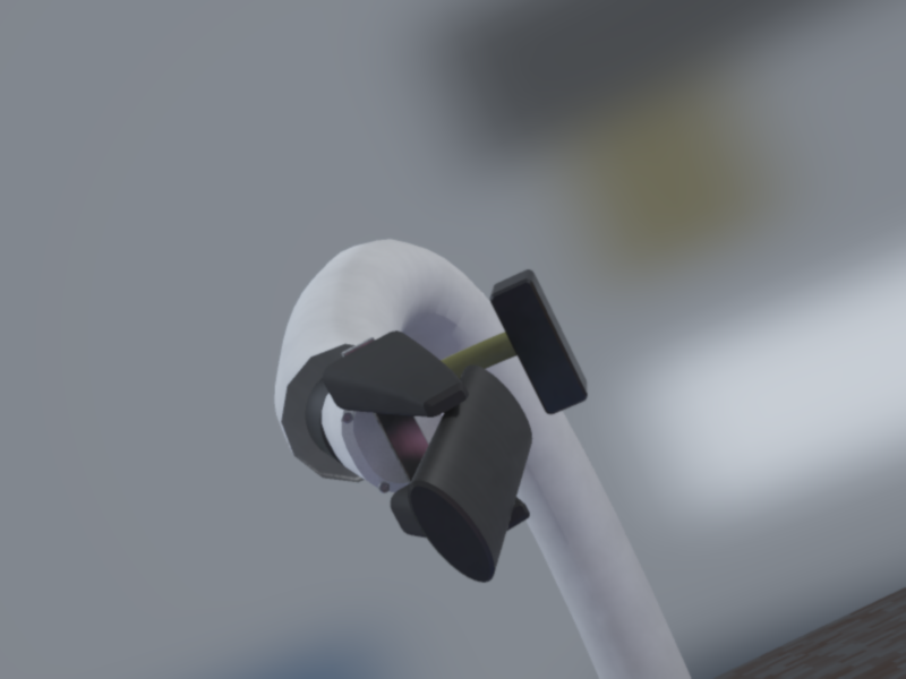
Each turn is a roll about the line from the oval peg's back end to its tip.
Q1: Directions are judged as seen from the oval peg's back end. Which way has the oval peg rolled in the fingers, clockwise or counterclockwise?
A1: Clockwise
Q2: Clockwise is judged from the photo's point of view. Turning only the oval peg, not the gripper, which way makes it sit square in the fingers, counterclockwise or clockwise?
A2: Clockwise
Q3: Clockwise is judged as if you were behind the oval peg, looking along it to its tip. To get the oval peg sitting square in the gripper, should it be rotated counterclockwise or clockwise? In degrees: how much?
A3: Counterclockwise, 6.7 deg
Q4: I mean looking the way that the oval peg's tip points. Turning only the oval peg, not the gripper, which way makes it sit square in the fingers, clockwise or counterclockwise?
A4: Counterclockwise
